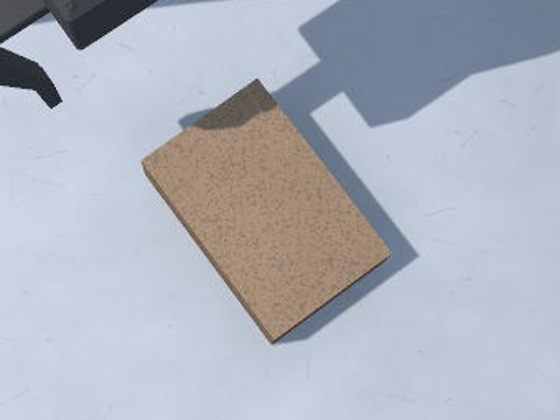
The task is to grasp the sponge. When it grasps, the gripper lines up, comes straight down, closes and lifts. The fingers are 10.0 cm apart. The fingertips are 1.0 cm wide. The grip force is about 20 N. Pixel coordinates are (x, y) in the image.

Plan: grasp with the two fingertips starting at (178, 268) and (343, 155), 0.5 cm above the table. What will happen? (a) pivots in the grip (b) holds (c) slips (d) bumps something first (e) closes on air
b
